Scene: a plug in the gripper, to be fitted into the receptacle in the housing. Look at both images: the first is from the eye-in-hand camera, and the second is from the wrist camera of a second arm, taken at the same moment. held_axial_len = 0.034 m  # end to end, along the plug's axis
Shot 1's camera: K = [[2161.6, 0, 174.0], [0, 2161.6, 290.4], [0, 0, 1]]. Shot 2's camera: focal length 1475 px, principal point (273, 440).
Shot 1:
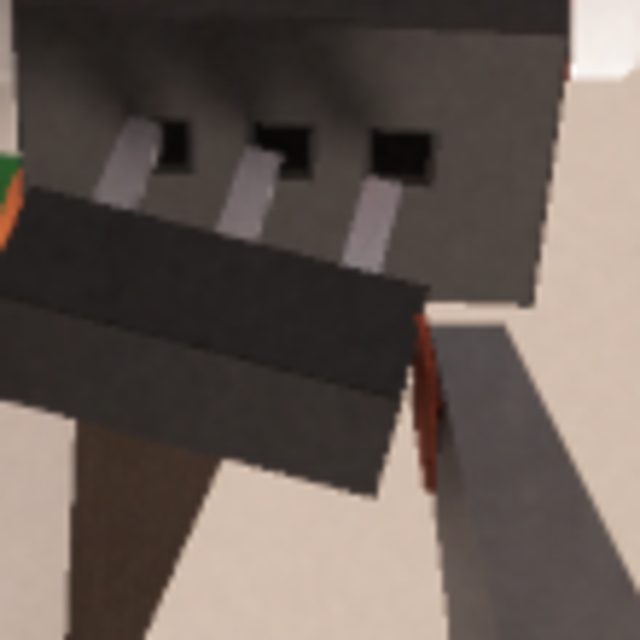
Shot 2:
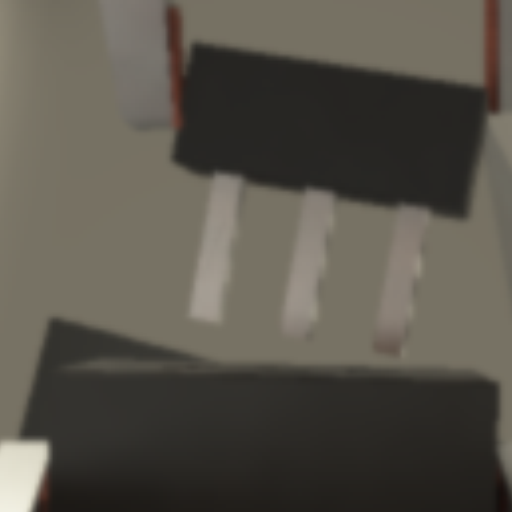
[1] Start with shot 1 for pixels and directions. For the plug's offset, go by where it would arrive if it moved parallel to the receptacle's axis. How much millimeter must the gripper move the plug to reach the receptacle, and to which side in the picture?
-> 2 mm to the right

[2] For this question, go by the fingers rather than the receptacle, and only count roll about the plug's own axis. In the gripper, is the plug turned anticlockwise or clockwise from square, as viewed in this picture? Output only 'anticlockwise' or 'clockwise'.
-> clockwise

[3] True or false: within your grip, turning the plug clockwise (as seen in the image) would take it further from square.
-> True

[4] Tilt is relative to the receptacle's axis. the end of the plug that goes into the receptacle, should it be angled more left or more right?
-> left

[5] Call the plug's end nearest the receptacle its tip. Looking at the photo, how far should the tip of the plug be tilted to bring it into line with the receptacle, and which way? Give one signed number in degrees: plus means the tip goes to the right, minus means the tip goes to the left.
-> -9°

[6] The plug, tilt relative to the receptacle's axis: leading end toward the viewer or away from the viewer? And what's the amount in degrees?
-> 1 degree toward

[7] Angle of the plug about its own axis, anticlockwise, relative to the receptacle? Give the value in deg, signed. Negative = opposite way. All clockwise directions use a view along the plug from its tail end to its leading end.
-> -7

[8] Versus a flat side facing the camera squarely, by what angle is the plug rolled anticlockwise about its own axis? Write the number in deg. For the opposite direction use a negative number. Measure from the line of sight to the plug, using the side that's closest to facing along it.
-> 6
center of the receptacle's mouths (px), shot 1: (280, 151)
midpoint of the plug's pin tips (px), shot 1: (261, 164)
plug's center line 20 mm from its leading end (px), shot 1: (216, 295)
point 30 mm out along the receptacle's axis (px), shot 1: (265, 353)
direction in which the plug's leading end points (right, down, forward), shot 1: [0.24, -0.64, 0.73]
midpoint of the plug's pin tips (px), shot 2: (295, 336)
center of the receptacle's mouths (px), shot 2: (282, 369)
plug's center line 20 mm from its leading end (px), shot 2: (324, 181)
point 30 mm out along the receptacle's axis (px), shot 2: (287, 134)
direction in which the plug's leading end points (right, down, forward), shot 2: [-0.18, 0.98, 0.08]
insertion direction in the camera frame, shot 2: [-0.02, 1.00, 0.09]
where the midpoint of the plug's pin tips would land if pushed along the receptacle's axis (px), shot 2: (294, 370)
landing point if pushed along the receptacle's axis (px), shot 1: (264, 138)
